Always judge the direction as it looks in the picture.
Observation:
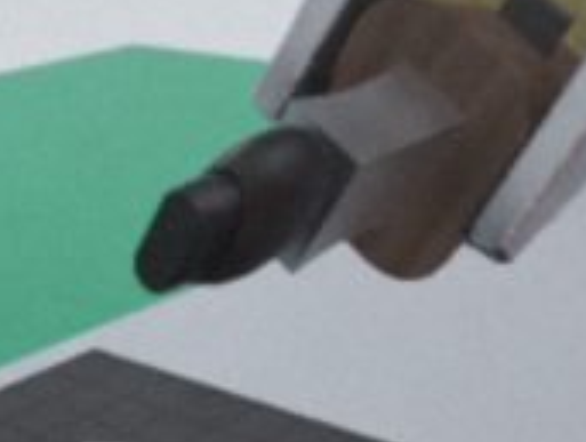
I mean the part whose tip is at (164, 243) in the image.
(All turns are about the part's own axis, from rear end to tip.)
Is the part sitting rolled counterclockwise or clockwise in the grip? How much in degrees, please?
clockwise, 14°

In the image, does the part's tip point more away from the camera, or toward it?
toward
